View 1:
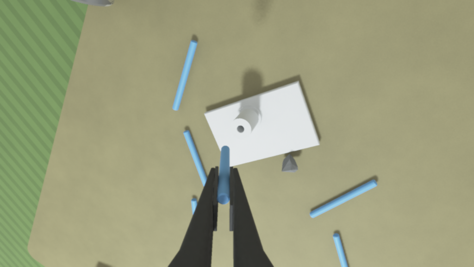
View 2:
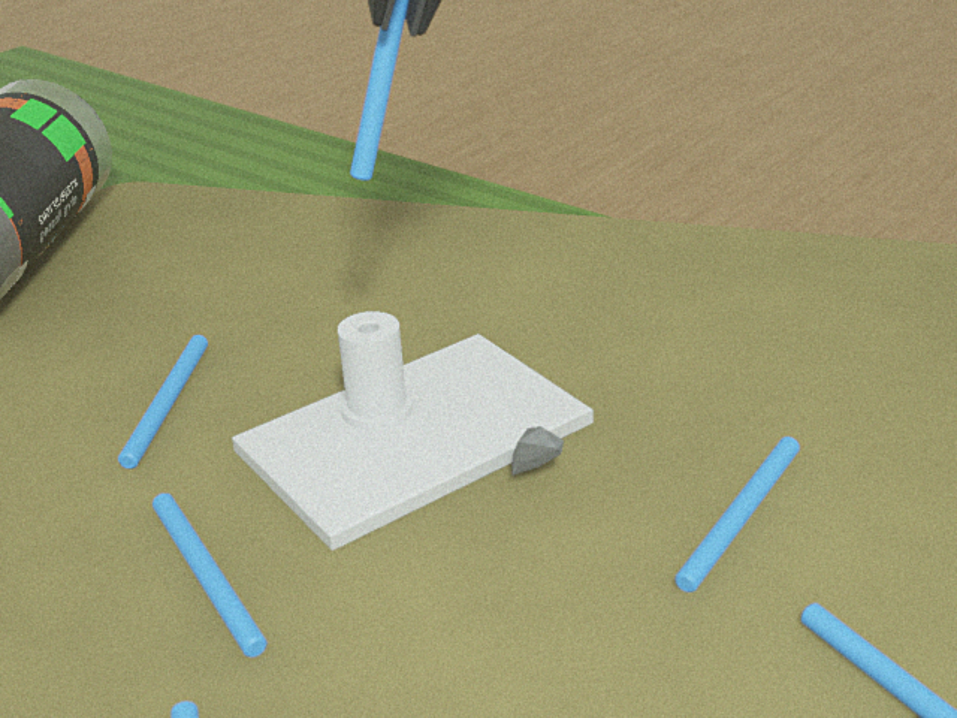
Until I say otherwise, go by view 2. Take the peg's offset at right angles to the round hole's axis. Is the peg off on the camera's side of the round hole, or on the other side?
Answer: the other side
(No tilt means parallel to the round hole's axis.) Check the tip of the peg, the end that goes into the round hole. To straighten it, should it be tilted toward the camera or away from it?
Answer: Away from it
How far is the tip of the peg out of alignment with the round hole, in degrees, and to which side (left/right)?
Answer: 17 degrees, left
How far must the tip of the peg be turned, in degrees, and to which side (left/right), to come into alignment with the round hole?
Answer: 17 degrees, right
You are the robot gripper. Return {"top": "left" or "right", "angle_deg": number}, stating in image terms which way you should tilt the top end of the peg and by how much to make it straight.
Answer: {"top": "left", "angle_deg": 17}
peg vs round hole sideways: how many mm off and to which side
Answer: 2.3 mm, right
